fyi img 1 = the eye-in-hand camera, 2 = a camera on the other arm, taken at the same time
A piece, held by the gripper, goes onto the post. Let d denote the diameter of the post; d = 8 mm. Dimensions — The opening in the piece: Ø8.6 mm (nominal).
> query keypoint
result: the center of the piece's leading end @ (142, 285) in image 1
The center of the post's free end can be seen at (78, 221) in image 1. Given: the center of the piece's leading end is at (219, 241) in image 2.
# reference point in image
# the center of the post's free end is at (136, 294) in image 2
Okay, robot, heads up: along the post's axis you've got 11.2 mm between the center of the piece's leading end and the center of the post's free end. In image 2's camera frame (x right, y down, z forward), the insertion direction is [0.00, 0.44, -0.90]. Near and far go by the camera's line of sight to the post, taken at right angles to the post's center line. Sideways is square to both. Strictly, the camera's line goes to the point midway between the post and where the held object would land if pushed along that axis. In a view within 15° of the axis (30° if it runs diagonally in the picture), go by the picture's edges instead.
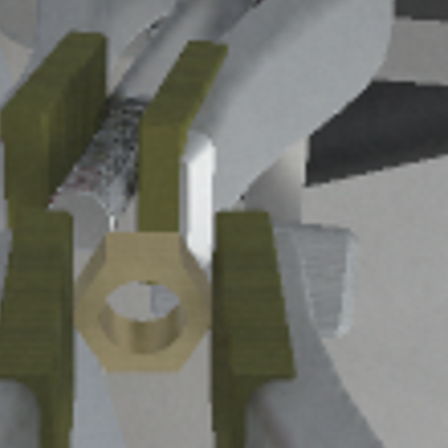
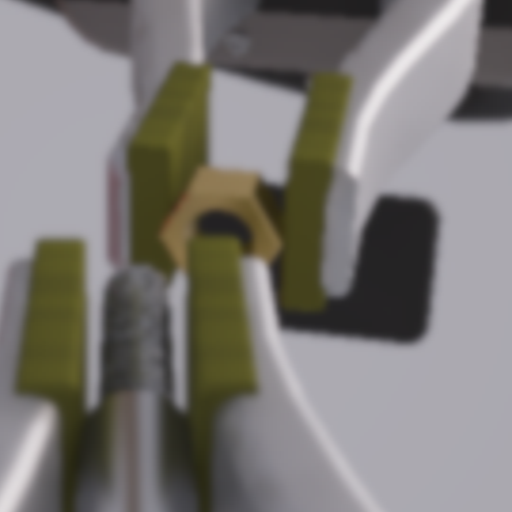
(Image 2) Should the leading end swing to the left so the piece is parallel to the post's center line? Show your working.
Leading end at (219, 241)
10 mm back along its center line: (232, 204)
If it were straight, that would be at (215, 205)
The difference has a component of 17.3 px to the right
At about 8.0 px/mm, that's 17.3 / 8.0 = 2.2 mm
Its back end leans asin(2.2 / 10) = 13° that way, so its leading end points to the left
=> no
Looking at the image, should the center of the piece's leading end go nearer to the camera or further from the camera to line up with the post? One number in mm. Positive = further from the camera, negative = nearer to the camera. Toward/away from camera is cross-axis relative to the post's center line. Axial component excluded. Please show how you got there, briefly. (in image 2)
Leading end at (219, 241), post at (136, 294)
Gap along the axis ≈ 11.2 mm
Pushed straight on, it lands at (224, 285)
Its miss has a component of 4.3 px nearer to the camera
Scale that way ≈ 7.87 px/mm
Offset = 4.3 / 7.87 = 0.5 mm
=> 0.5
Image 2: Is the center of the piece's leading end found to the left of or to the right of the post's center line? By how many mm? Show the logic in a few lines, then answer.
Leading end at (219, 241), post at (136, 294)
Gap along the axis ≈ 11.2 mm
Pushed straight on, it lands at (224, 285)
Its miss has a component of 88.4 px to the right
Scale that way ≈ 8.93 px/mm
Offset = 88.4 / 8.93 = 9.9 mm
=> right, 9.9 mm
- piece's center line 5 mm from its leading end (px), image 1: (142, 309)
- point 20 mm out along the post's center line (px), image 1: (28, 303)
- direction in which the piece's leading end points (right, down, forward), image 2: [-0.22, 0.46, -0.86]
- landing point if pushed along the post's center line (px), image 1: (164, 240)
